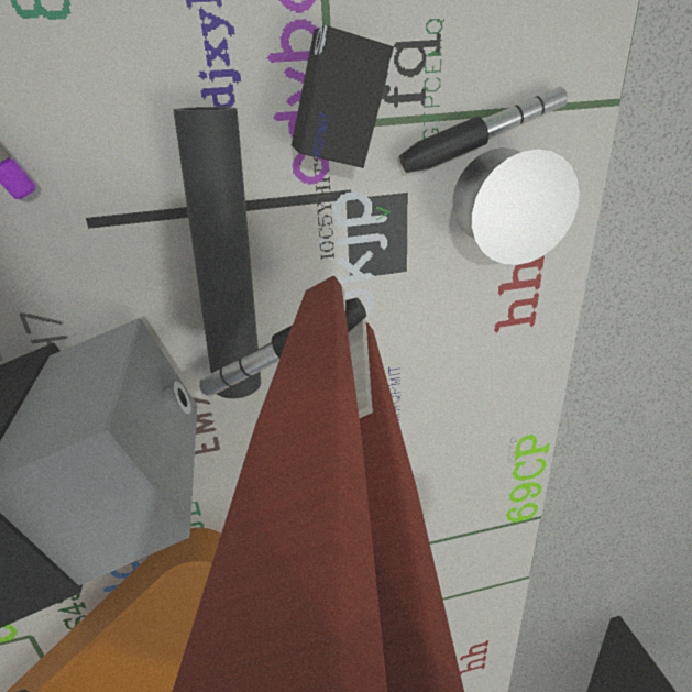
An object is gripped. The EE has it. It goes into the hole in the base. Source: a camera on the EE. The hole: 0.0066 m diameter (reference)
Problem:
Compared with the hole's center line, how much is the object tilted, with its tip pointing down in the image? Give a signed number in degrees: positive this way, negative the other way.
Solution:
4

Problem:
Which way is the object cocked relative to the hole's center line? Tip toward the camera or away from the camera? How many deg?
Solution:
away, 19°

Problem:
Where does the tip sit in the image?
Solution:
(204, 388)

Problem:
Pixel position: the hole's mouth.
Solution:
(182, 397)

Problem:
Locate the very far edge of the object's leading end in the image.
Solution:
(207, 386)

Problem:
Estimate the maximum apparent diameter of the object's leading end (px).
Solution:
14 px

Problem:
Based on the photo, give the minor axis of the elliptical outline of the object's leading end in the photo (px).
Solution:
8 px

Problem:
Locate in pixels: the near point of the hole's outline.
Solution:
(179, 398)

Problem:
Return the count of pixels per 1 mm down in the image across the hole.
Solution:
3.1

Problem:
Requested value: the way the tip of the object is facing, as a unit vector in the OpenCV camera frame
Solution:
[-0.85, 0.44, 0.29]

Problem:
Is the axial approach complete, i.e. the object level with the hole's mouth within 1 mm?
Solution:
no

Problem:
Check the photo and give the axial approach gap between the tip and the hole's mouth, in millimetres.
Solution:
7.4 mm

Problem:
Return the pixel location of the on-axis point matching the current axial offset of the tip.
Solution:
(204, 388)

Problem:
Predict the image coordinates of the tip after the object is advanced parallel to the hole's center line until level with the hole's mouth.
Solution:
(182, 397)

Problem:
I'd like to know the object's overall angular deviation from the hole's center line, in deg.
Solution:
19°
